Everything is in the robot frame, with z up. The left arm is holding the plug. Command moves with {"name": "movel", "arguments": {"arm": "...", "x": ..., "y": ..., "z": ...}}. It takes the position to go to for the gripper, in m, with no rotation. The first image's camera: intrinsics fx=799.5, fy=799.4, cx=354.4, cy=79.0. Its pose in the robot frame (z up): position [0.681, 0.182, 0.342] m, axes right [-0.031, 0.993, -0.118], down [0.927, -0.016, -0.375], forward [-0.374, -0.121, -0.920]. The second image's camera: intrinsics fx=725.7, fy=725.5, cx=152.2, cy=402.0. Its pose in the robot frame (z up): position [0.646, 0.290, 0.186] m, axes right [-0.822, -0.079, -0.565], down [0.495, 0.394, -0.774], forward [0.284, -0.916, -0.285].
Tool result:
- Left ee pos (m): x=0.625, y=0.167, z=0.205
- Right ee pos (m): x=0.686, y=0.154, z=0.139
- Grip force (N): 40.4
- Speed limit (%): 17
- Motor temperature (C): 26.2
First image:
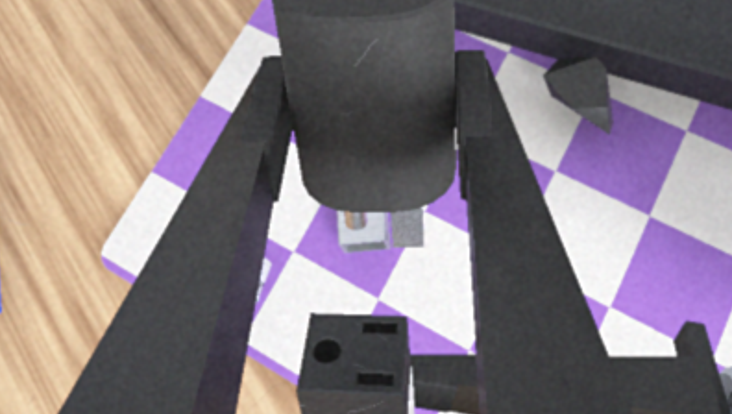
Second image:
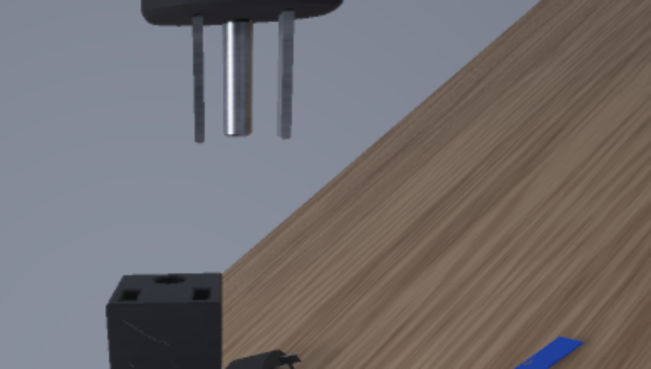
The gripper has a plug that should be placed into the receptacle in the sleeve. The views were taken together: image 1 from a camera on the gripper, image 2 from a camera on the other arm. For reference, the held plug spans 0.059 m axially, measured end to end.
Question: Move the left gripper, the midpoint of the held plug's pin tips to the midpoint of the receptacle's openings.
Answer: {"name": "movel", "arguments": {"arm": "left", "x": 0.650, "y": 0.159, "z": 0.190}}
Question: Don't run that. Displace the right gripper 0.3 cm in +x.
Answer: {"name": "movel", "arguments": {"arm": "right", "x": 0.689, "y": 0.154, "z": 0.139}}
